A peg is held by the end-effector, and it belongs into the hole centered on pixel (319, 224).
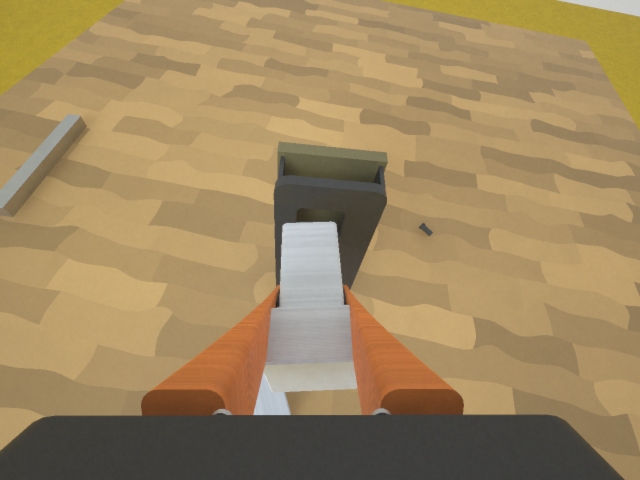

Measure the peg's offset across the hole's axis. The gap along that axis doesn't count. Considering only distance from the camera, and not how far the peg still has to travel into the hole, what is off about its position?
It is too close to the camera
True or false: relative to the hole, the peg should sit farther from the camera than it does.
True
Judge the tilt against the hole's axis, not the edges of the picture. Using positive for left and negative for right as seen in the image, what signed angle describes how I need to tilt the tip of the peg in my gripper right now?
-3.8°
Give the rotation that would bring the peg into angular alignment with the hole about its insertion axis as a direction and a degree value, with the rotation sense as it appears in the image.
clockwise 5.7 deg
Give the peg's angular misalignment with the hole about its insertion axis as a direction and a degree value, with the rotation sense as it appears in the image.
anticlockwise 5.7 deg
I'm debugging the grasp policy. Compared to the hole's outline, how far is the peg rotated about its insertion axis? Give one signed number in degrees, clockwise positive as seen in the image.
-5.7°
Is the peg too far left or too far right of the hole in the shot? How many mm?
Left, 5.9 mm
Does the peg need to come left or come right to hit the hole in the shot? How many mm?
Right, 5.9 mm
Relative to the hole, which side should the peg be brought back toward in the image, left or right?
Right
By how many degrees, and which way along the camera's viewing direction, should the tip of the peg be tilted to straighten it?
5.2° toward the camera
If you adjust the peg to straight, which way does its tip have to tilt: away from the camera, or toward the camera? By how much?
Toward the camera, 5.2 degrees
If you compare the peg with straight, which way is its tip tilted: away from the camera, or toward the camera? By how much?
Away from the camera, 5.2 degrees
